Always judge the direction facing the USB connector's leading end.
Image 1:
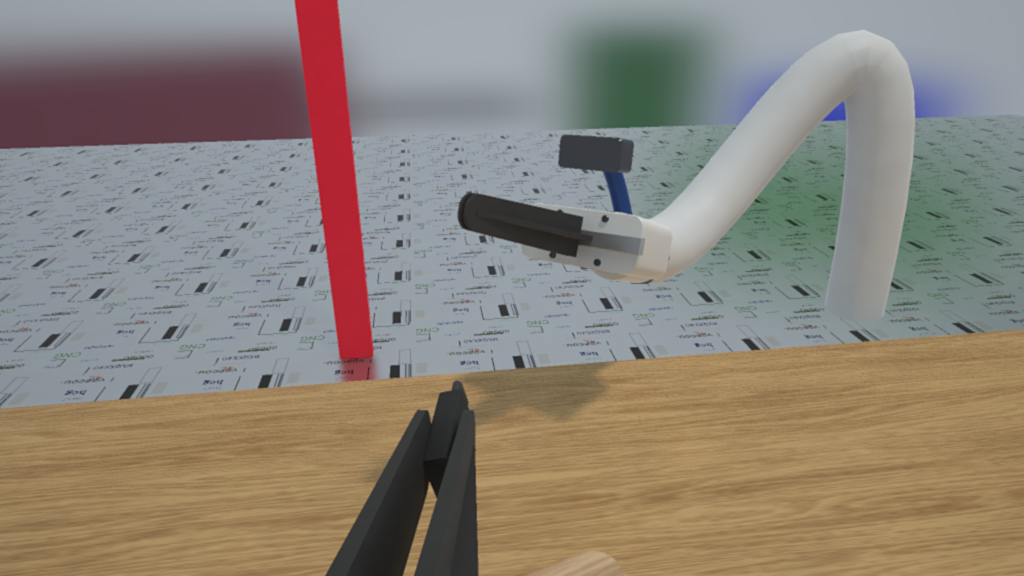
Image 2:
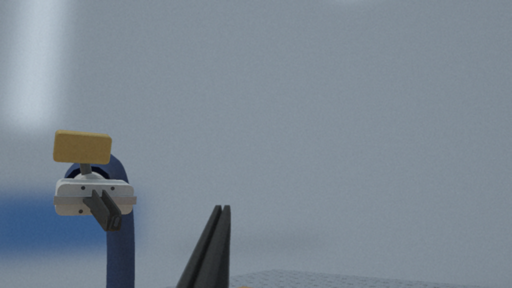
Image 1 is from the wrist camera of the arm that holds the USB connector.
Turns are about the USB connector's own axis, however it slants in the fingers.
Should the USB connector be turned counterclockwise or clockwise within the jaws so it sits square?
Counterclockwise
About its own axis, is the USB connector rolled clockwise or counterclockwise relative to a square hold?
Clockwise
